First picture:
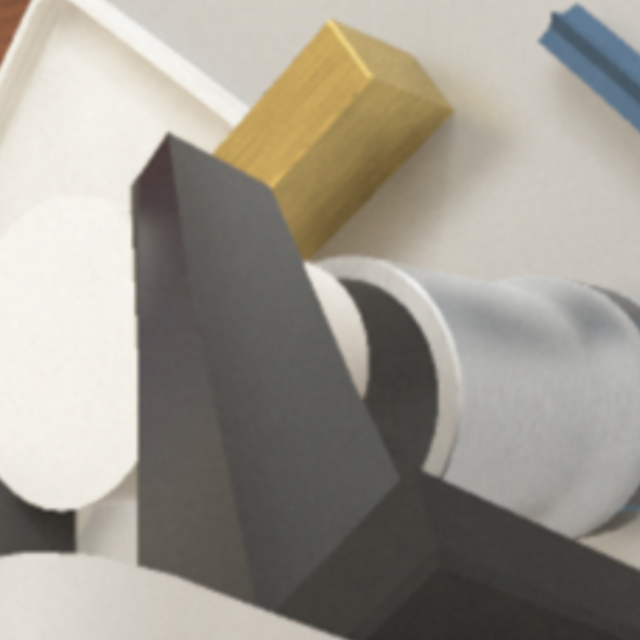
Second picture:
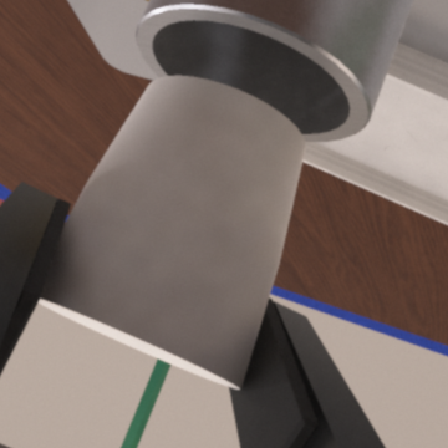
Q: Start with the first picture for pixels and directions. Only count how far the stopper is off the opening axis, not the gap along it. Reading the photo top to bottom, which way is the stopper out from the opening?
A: Toward the top
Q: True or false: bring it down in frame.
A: True
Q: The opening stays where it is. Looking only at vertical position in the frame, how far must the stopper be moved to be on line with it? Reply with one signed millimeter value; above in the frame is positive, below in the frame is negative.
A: -4 mm
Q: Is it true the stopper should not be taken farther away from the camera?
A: Yes
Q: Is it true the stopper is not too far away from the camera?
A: No
